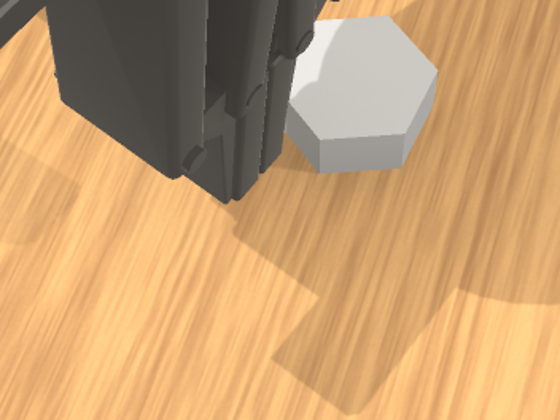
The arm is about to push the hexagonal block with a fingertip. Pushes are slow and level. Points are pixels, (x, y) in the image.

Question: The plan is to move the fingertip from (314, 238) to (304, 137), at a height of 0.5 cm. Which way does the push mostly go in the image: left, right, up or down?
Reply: up

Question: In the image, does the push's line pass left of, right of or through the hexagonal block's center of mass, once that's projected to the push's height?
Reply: Left of it

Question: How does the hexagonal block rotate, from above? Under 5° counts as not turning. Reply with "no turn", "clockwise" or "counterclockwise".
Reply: clockwise
